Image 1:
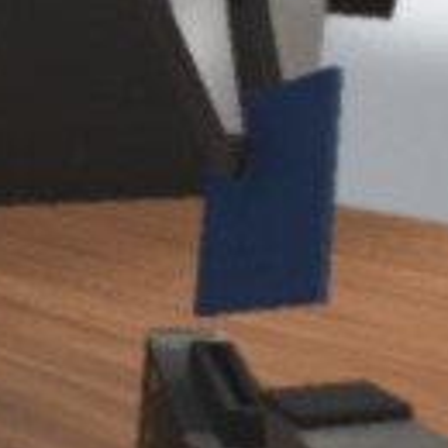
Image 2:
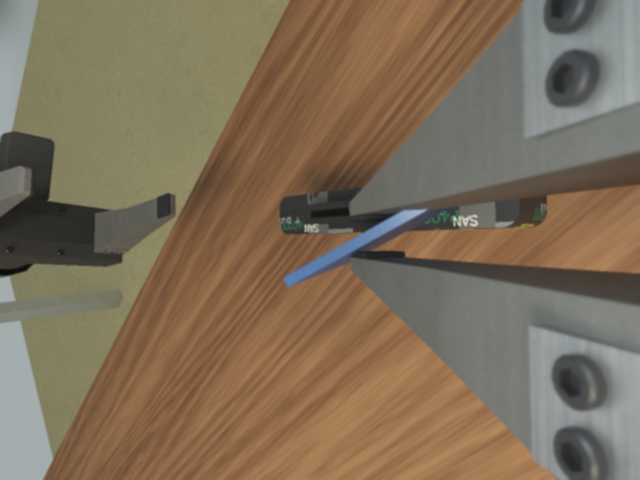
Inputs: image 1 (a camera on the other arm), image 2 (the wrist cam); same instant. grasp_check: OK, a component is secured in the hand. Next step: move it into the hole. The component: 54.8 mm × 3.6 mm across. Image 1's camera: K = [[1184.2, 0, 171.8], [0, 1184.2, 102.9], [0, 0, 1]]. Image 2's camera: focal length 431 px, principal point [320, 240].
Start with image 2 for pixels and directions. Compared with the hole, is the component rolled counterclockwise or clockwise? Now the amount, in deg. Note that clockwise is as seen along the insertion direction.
counterclockwise, 26°
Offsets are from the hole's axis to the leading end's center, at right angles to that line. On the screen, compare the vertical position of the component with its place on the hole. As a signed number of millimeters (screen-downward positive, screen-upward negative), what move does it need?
-10.0 mm
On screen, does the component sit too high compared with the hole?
No
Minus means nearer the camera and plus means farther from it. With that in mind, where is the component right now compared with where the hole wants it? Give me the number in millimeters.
-35.1 mm
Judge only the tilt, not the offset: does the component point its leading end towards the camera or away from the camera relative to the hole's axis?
away
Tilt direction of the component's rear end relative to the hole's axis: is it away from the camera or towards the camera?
towards
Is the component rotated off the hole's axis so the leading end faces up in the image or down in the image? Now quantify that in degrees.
up, 2°
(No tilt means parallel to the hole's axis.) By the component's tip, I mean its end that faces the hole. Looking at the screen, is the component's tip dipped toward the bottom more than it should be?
No
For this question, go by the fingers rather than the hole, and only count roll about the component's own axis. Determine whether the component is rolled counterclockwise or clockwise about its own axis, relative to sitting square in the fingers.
counterclockwise
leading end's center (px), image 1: [255, 310]
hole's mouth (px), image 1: [229, 372]
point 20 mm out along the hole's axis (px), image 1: [237, 290]
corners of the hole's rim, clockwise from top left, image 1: [205, 343], [220, 344], [258, 406], [240, 405]
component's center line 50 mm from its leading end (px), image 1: [270, 134]
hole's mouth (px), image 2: [348, 211]
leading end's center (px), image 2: [396, 232]
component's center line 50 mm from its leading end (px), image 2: [365, 241]
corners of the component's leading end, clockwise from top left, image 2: [344, 256], [449, 198], [454, 206], [348, 263]
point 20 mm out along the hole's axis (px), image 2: [322, 210]
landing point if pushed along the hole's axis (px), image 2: [406, 232]
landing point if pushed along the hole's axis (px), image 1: [253, 340]
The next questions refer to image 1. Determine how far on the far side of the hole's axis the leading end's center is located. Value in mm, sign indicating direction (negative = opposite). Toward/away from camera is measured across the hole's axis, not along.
36.1
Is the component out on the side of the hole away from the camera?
Yes
